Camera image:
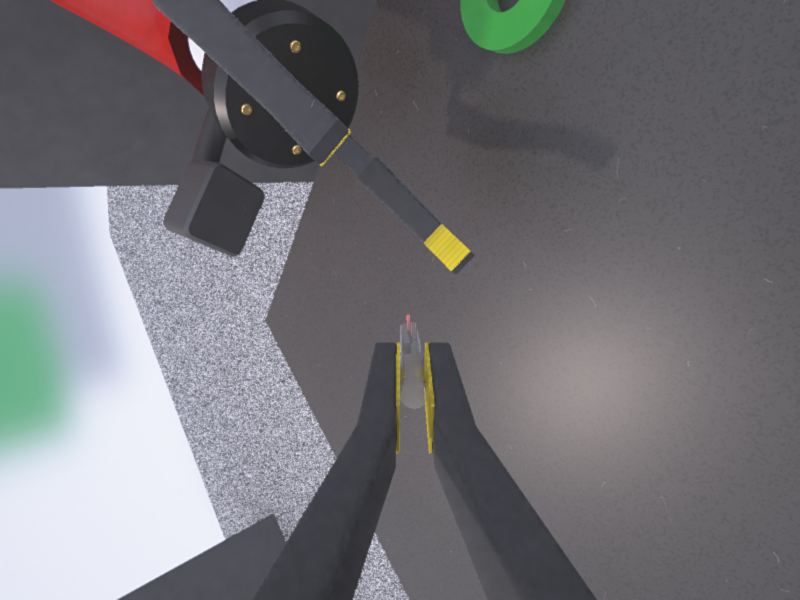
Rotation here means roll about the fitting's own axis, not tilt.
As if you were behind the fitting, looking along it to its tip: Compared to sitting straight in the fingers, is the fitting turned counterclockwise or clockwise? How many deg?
11.9° counterclockwise
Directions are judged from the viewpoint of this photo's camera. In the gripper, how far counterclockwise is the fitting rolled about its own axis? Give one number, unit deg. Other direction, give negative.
+11.9
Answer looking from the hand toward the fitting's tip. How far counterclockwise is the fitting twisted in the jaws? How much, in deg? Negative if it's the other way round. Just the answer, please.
+11.9
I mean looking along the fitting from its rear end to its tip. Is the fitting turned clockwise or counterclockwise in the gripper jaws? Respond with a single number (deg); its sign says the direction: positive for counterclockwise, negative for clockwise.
+11.9
